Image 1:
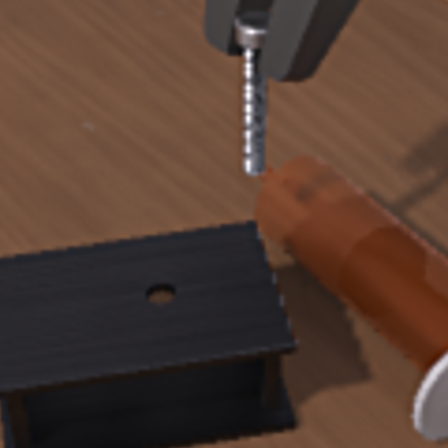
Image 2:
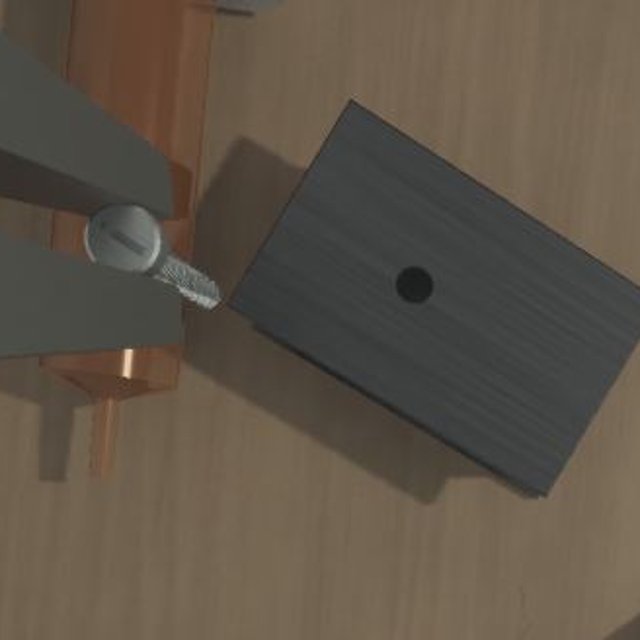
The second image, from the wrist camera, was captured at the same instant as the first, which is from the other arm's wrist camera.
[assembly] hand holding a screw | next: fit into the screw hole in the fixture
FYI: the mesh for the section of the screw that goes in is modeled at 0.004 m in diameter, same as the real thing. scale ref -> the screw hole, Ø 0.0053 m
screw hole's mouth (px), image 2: (414, 285)
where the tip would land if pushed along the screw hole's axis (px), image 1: (255, 216)
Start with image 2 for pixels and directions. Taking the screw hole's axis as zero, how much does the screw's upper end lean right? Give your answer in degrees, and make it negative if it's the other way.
-3
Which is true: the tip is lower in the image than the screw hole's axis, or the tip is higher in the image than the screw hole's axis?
lower
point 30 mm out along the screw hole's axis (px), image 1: (151, 159)
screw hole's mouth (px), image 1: (161, 293)
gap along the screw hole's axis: 11.0 mm
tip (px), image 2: (205, 294)
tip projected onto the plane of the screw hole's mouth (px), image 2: (222, 308)
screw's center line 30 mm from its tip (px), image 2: (127, 242)
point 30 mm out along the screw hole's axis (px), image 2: (404, 236)
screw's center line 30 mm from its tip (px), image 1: (257, 28)
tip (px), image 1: (254, 170)
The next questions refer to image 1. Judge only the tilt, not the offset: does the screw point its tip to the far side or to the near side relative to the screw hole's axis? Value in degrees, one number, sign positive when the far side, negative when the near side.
-2
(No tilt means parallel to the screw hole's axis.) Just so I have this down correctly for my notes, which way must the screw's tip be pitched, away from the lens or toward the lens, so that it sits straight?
Away
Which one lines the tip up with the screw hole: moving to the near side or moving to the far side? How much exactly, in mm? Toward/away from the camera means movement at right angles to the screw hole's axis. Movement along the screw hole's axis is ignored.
near side, 20.2 mm
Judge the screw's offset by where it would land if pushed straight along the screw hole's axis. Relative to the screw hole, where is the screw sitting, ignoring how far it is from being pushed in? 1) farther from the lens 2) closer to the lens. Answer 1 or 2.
1
